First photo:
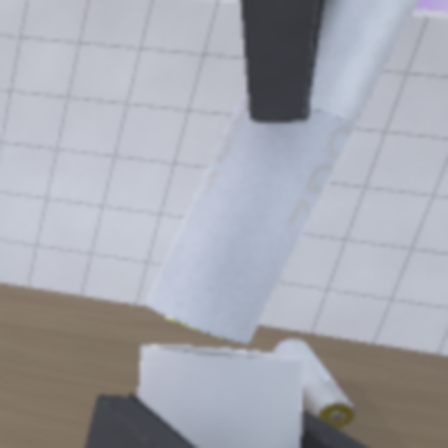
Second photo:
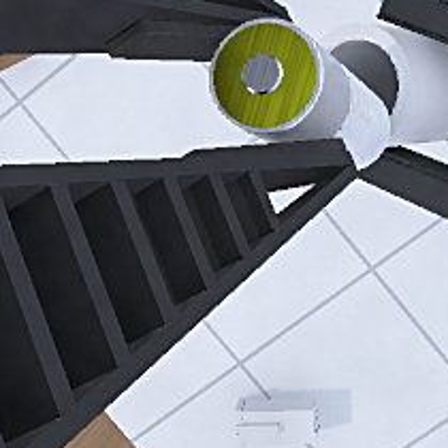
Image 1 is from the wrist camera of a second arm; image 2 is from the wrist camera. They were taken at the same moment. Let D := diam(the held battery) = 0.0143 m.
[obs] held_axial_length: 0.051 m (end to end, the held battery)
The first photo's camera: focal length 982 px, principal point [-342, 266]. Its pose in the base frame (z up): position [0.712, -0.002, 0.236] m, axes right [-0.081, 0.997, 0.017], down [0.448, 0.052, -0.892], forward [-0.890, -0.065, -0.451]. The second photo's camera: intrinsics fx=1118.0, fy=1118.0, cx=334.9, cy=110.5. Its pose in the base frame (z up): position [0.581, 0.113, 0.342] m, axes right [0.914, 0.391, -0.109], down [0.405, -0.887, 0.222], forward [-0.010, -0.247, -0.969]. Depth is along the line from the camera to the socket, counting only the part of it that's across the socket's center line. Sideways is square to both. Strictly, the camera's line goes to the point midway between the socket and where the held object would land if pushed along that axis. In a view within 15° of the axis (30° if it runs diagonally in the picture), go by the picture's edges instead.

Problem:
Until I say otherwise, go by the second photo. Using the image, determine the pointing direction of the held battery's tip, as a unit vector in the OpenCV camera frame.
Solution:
[0.21, 0.14, 0.97]

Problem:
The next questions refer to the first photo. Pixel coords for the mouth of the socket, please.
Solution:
[220, 352]

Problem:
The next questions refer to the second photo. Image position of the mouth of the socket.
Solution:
[355, 86]

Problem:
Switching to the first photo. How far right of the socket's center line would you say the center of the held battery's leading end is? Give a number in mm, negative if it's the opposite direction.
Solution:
-3.5

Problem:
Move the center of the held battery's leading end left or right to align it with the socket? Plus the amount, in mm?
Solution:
Right, 3.5 mm

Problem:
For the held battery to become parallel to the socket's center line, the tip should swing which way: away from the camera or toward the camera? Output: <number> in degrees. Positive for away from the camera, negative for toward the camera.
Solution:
-3.4

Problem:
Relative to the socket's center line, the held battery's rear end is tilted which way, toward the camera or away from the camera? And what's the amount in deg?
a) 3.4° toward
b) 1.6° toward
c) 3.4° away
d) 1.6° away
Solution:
a

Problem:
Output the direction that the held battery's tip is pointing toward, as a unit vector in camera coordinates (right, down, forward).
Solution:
[-0.32, 0.92, 0.22]

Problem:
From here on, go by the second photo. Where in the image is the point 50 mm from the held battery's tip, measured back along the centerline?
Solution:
[264, 75]

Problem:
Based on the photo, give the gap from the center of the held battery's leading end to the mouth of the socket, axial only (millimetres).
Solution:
4.1 mm

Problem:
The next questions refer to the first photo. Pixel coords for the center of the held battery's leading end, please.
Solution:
[194, 324]

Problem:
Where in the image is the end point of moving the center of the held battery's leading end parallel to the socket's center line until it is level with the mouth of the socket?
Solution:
[192, 352]

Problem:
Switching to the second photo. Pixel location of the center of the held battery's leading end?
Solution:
[347, 128]

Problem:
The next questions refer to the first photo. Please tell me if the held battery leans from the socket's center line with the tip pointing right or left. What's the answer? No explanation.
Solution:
Left

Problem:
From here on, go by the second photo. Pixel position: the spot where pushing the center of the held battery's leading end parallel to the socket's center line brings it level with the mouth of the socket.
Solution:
[359, 127]

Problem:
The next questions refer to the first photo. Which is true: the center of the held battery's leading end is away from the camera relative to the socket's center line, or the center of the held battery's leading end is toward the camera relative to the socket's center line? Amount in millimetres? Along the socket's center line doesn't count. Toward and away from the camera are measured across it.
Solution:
Toward, 5.9 mm

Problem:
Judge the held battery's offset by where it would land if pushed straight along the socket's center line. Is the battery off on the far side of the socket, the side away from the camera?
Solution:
No

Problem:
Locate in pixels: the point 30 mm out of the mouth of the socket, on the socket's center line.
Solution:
[231, 151]

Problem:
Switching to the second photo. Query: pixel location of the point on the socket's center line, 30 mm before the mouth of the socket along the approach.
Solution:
[253, 86]

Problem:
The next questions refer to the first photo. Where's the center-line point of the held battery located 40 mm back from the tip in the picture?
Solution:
[323, 58]
